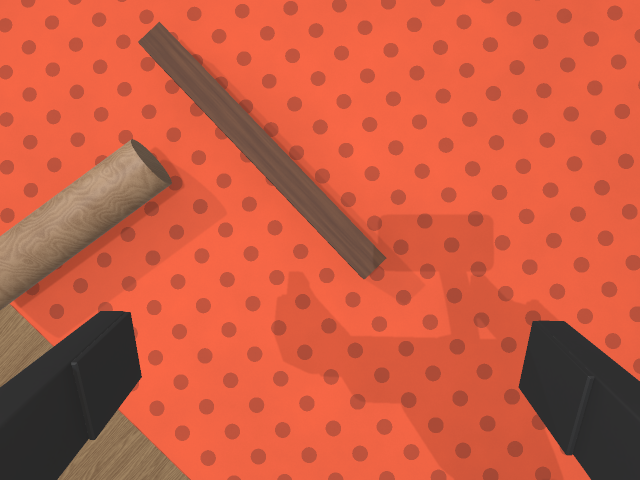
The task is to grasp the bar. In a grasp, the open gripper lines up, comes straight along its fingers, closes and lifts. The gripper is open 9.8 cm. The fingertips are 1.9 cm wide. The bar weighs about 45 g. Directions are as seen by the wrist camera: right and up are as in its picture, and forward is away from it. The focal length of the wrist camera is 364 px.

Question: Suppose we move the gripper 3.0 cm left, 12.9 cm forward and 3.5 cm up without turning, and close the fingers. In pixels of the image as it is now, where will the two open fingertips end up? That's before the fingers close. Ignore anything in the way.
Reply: [193, 226] and [354, 229]

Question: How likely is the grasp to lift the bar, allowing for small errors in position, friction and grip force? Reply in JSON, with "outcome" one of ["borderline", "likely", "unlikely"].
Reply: {"outcome": "unlikely"}
